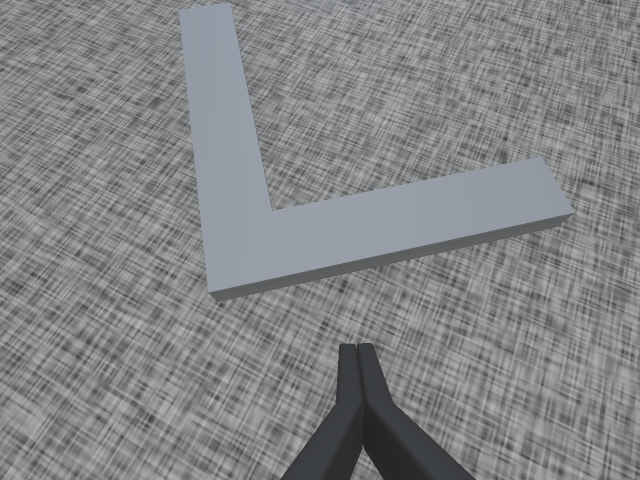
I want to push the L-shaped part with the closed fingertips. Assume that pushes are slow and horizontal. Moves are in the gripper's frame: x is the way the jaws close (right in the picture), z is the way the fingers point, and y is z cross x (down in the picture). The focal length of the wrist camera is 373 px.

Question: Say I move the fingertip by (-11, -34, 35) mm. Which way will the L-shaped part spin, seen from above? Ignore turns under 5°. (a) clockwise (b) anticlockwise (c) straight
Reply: c

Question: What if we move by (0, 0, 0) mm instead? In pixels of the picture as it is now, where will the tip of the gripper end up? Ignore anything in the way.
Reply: (355, 366)
